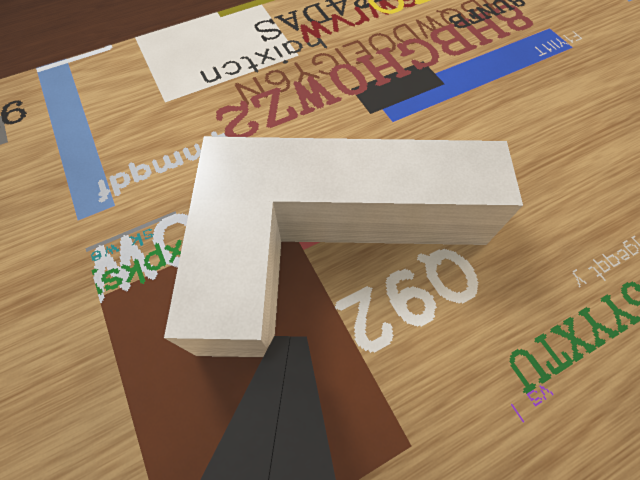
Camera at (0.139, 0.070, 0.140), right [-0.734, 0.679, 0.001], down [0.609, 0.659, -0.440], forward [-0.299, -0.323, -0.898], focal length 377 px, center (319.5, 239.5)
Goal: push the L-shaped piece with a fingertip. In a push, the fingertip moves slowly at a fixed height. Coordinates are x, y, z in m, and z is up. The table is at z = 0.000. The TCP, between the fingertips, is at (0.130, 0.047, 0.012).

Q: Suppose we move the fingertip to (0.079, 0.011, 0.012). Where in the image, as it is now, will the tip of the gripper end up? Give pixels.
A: (328, 192)

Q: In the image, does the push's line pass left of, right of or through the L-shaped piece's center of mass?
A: Through it

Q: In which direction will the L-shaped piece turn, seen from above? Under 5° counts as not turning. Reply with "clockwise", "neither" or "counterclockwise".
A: neither

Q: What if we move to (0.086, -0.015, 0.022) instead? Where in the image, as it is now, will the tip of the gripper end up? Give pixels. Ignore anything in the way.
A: (271, 147)

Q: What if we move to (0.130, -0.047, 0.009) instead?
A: (145, 181)

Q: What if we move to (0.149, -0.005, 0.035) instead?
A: (127, 250)
